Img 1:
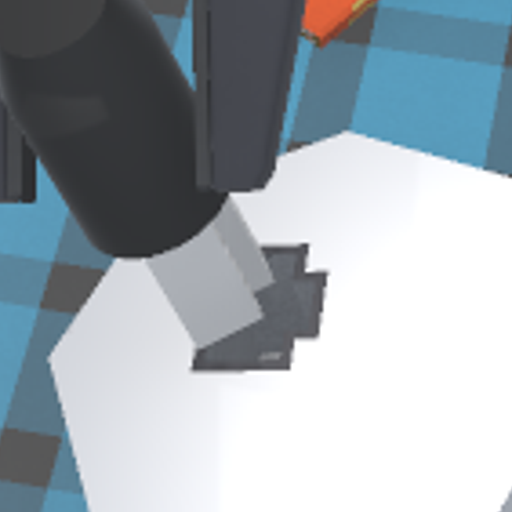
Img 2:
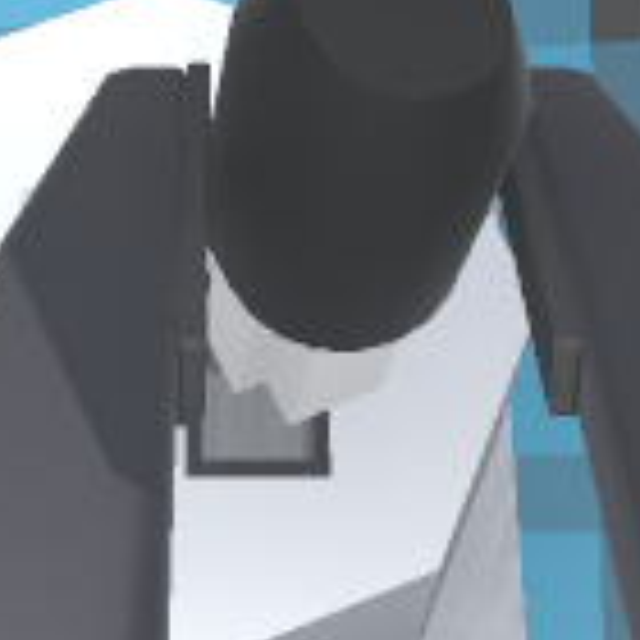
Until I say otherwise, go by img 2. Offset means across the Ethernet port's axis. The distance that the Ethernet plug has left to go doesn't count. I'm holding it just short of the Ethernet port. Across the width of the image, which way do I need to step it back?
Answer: To the left.
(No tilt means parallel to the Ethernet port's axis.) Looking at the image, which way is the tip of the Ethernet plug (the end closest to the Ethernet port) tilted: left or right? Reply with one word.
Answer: left
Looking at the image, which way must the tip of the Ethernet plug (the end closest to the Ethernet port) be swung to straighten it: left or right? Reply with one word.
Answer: right
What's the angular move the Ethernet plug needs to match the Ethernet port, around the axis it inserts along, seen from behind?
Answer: 26 degrees clockwise
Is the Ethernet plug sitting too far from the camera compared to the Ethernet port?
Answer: Yes
